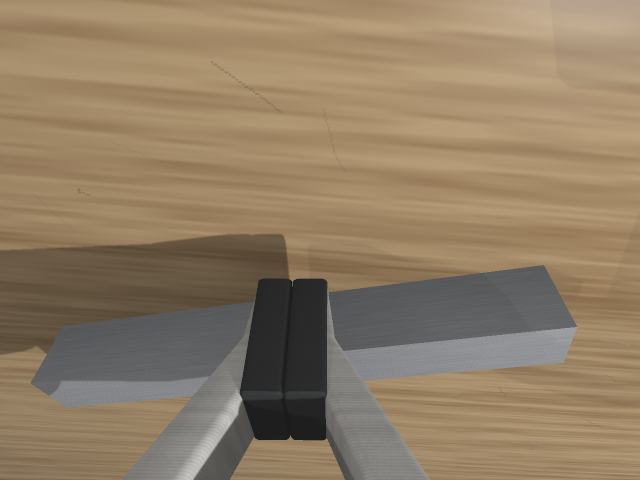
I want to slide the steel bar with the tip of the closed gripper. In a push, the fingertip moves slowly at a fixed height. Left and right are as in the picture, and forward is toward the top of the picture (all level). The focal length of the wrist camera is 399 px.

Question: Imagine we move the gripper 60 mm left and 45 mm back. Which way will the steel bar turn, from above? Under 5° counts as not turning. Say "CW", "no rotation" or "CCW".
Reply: CCW

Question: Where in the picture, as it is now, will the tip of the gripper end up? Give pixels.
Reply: [139, 379]

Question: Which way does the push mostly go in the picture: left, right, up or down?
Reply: left

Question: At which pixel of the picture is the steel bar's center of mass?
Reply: [285, 342]

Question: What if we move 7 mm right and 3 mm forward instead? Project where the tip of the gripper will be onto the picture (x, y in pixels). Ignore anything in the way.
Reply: [318, 301]
